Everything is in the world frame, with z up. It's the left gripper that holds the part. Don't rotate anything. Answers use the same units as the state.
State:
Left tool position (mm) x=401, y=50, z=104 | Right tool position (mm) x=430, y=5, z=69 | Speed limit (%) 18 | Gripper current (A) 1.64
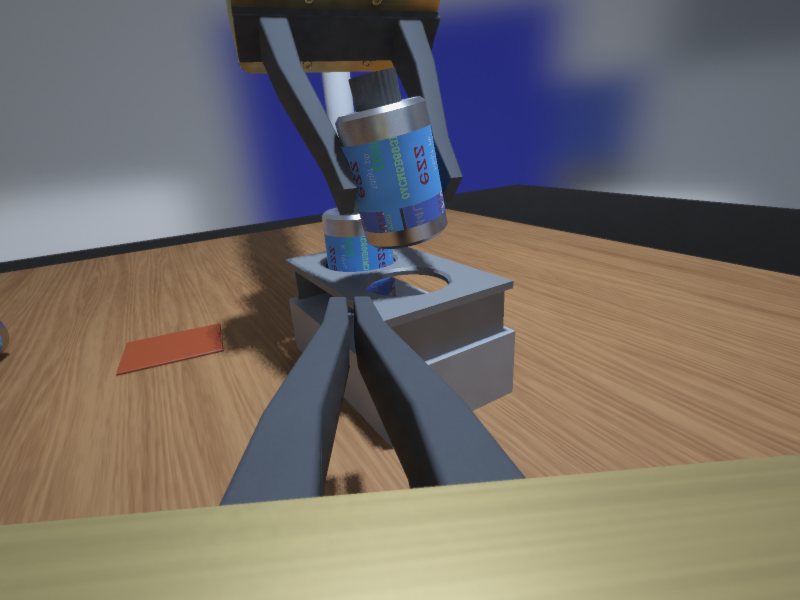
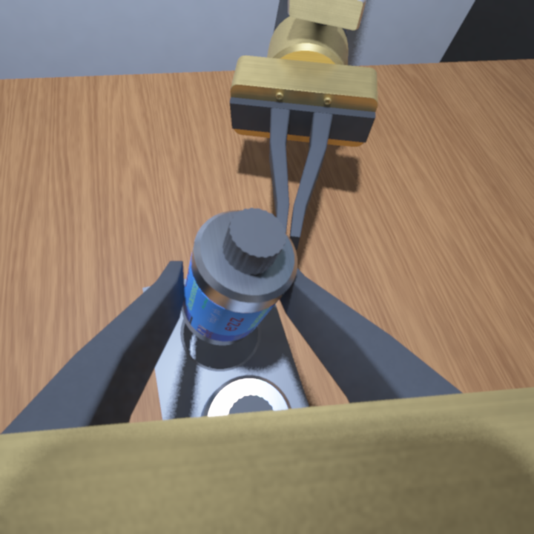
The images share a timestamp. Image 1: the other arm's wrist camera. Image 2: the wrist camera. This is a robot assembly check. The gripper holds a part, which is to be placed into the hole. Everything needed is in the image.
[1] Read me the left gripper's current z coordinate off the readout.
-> 104
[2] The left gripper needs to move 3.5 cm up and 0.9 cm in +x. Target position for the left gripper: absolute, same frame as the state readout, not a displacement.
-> x=410, y=50, z=139
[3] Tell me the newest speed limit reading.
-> 18%
